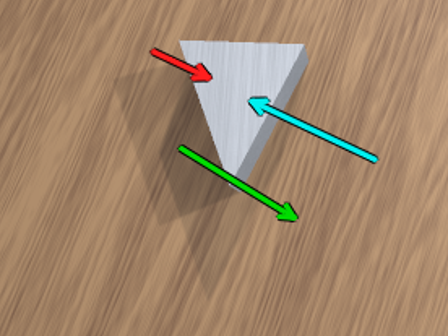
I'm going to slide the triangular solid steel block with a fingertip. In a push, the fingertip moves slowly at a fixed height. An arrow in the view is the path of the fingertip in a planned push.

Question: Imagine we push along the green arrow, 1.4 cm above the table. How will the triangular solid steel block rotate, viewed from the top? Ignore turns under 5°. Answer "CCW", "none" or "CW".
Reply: CCW
